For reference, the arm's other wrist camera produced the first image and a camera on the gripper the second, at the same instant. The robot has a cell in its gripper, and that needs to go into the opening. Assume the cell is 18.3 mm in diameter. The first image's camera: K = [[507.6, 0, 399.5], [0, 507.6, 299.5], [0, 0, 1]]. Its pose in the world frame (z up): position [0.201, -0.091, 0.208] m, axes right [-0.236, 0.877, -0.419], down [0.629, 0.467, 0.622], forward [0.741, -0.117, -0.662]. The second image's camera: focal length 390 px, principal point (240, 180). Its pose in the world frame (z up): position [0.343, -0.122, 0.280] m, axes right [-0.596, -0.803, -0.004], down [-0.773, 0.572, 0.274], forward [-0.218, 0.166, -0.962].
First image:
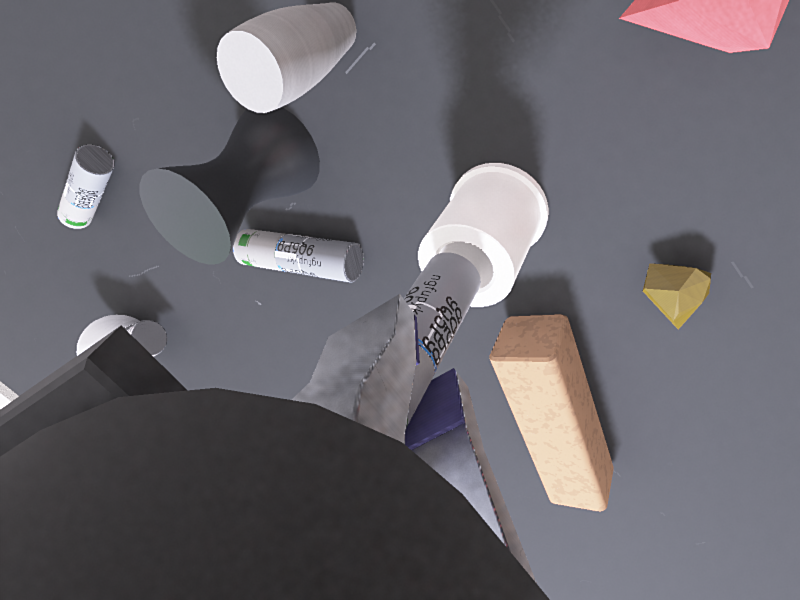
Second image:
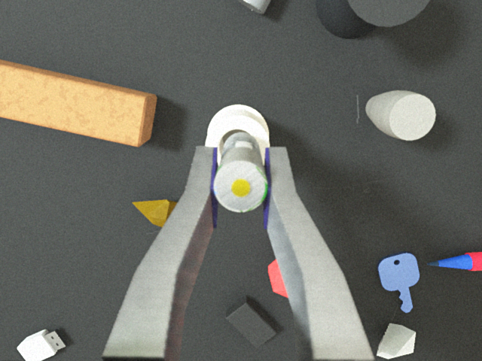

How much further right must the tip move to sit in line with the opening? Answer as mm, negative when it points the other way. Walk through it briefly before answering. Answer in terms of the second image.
Tip at (241, 150), opening at (237, 147)
Gap along the axis ≈ 6.6 mm
Pushed straight in, it lands at (241, 147)
Its miss has a component of 4.0 px right
Scale that way ≈ 1.94 px/mm
Offset = 4.0 / 1.94 = 2.1 mm
=> -2.1
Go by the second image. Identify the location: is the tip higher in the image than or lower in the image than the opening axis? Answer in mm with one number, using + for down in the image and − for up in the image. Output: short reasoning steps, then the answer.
Tip at (241, 150), opening at (237, 147)
Gap along the axis ≈ 6.6 mm
Pushed straight in, it lands at (241, 147)
Its miss has a component of 0.1 px up in the image
Scale that way ≈ 1.91 px/mm
Offset = 0.1 / 1.91 = 0.1 mm
=> -0.1
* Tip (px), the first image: (453, 275)
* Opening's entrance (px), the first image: (464, 268)
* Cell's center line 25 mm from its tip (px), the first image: (422, 327)
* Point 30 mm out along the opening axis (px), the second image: (236, 161)
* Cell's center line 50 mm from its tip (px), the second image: (241, 176)
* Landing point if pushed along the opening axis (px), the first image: (460, 263)
